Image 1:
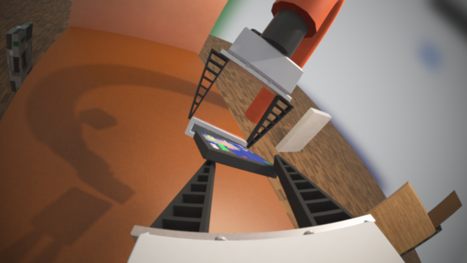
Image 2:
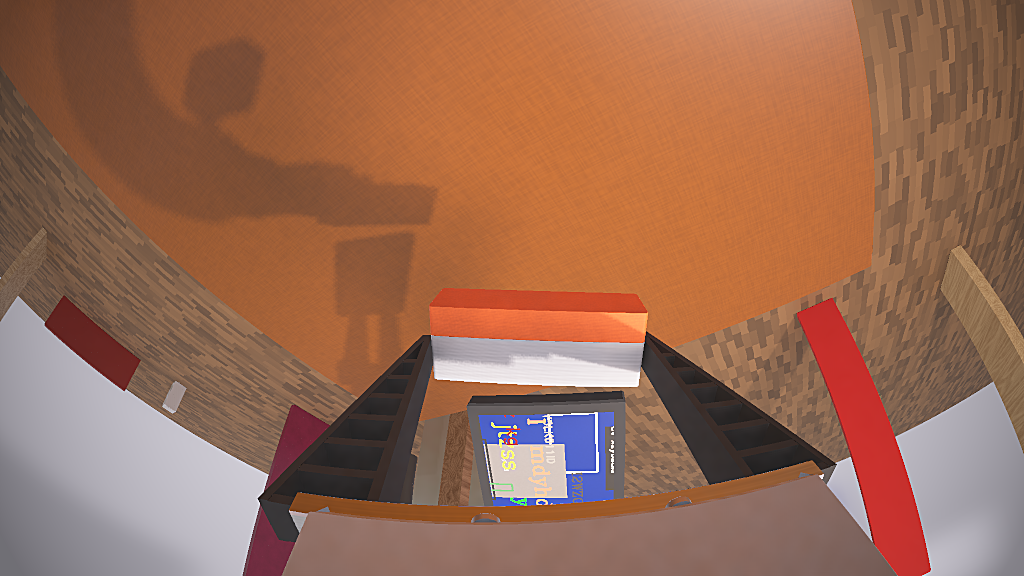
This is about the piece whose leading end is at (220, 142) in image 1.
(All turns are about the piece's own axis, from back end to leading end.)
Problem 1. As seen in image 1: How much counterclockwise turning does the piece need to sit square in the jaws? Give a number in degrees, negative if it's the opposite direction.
+20.7
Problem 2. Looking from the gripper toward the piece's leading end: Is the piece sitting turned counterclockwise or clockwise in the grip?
clockwise
